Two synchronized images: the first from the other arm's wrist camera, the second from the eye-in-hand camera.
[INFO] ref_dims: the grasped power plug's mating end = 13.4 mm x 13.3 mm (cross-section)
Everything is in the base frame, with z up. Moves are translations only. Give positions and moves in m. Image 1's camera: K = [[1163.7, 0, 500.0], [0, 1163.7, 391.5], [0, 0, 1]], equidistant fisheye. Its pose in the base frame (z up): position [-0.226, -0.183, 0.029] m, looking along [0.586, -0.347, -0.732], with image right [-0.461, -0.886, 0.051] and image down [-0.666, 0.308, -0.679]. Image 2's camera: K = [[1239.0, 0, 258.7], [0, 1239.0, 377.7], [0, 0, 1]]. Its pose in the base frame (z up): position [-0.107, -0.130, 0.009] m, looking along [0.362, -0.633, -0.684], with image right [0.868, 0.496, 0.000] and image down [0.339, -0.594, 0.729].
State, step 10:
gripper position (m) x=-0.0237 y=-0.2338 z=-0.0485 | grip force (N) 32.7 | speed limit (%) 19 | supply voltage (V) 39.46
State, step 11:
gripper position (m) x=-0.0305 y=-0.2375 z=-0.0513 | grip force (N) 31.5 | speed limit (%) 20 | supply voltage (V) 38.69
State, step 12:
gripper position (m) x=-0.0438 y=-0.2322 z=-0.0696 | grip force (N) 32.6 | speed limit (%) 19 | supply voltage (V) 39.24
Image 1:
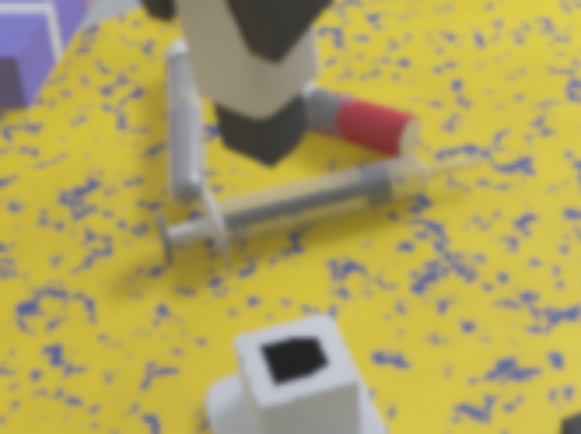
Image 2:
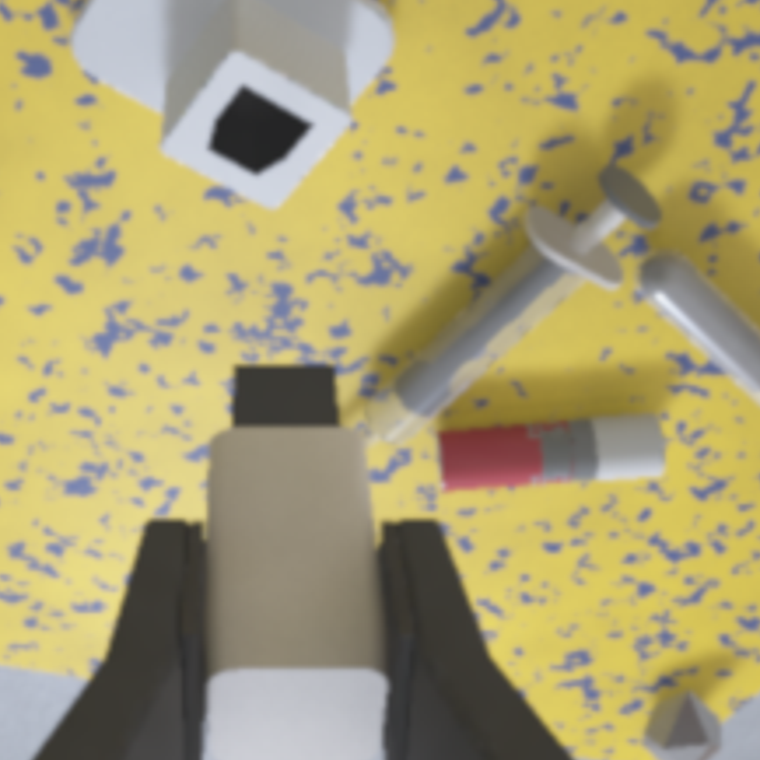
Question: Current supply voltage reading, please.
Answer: 39.24 V

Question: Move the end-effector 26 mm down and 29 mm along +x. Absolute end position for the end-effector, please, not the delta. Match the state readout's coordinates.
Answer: x=-0.0148 y=-0.2322 z=-0.0956

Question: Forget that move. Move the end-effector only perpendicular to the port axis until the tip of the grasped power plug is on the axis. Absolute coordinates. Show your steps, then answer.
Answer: Now at x=-0.0438 y=-0.2322 z=-0.0696
Move by x=-0.0046 y=0.0003 z=0.0000
x: -0.0438 - 0.0046 = -0.0484
y: -0.2322 + 0.0003 = -0.2319
z: -0.0696 + 0.0000 = -0.0696
Answer: x=-0.0484 y=-0.2319 z=-0.0696
